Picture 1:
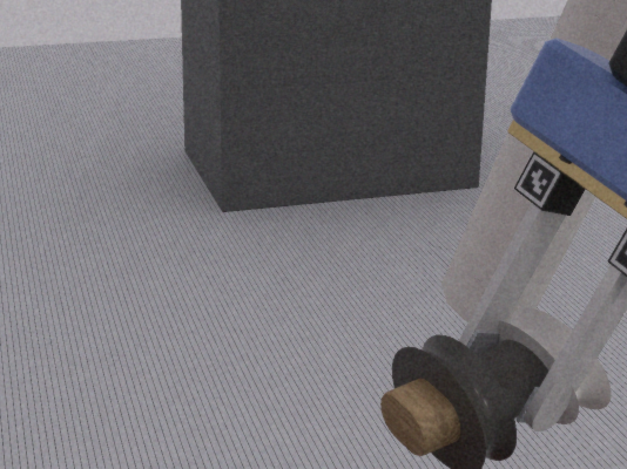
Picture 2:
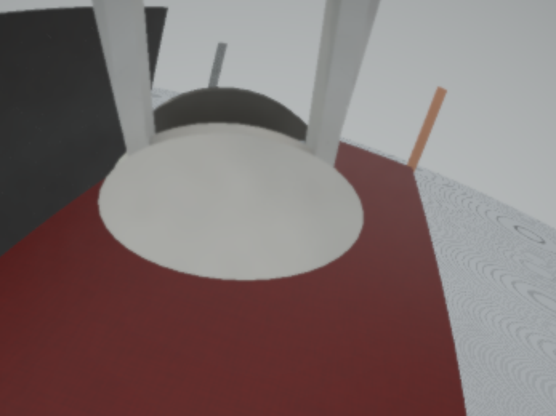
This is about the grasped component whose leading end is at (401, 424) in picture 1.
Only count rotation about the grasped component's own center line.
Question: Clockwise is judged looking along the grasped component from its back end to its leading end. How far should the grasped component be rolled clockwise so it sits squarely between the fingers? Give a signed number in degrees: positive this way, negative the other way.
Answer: -6
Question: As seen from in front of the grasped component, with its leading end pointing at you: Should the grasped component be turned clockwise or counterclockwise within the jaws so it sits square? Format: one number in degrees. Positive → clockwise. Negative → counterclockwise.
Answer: +6
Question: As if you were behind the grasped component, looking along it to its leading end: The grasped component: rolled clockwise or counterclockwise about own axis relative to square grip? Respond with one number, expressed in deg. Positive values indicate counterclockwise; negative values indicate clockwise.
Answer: -6
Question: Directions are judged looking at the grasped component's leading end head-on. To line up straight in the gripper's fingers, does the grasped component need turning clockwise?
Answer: yes
